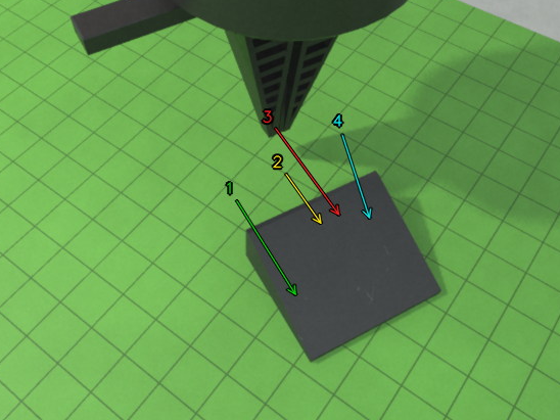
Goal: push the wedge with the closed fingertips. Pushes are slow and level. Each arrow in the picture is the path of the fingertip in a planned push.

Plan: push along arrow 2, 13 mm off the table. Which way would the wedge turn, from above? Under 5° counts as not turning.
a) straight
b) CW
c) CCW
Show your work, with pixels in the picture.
The push goes from (286, 174) to (320, 223).
In the picture, it goes mostly down.
The center of mass is at (334, 253). Projected to the push's height, it's at (336, 245).
The push's line passes through the center of mass.
Pushing down, through the center of mass, slides it with almost no turn.
Answer: a
